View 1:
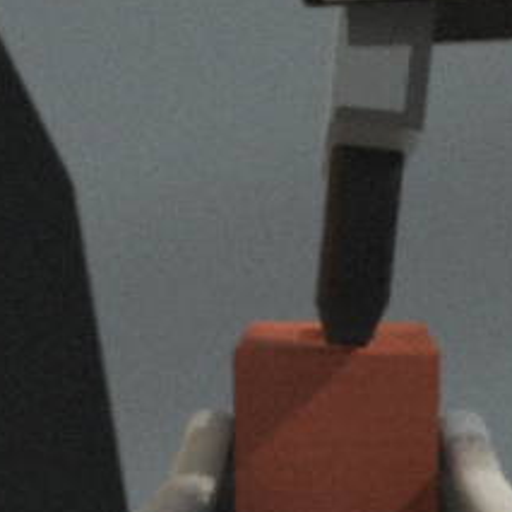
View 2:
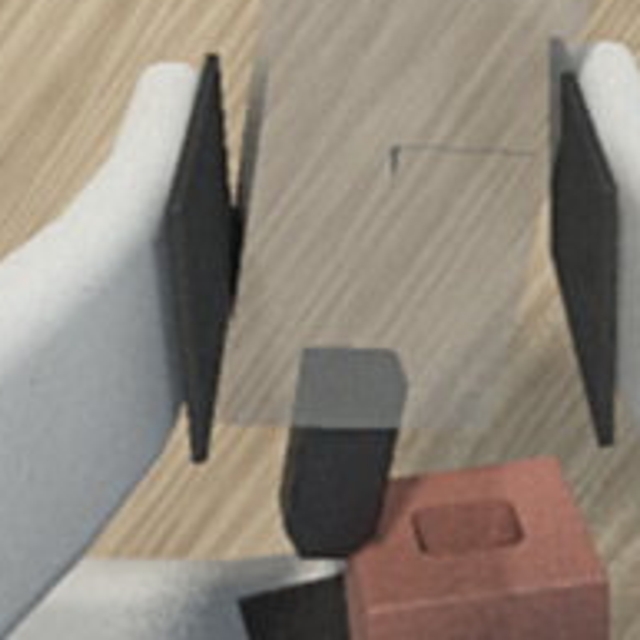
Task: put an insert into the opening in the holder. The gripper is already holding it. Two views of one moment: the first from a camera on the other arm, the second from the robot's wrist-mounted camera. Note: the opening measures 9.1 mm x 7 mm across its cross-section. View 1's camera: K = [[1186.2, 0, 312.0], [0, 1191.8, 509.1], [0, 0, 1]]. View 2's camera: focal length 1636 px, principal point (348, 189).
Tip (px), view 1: (346, 344)
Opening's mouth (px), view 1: (336, 333)
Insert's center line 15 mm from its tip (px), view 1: (365, 162)
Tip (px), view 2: (321, 546)
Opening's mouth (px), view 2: (467, 526)
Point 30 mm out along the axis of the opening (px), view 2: (454, 211)
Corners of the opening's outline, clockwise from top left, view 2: (408, 509), (510, 495), (528, 544), (422, 559)
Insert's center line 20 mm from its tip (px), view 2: (358, 352)
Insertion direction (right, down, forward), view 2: [0.06, 0.90, 0.42]
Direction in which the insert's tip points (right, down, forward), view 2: [-0.15, 0.86, 0.48]
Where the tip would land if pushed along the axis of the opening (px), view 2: (322, 553)
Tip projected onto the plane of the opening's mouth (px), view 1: (346, 353)
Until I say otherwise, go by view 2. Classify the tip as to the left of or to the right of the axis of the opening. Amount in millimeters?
12.4 mm left
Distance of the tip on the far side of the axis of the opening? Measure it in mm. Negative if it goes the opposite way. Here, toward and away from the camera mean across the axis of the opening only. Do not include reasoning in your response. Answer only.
-2.4
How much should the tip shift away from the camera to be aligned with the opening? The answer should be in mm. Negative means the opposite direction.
+2.4
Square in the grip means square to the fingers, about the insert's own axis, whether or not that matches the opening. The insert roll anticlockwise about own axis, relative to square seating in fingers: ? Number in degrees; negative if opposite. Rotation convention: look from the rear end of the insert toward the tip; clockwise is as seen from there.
+10
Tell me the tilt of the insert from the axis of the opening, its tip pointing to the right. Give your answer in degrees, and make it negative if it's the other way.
-12
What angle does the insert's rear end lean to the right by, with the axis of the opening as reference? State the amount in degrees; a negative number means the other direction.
+12
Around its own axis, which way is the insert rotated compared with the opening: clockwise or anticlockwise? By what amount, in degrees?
2° anticlockwise
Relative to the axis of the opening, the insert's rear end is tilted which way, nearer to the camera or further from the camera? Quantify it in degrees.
4° nearer
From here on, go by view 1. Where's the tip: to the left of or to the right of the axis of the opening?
Right
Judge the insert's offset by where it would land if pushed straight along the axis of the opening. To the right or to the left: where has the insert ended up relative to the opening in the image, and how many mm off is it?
To the right, 0.9 mm
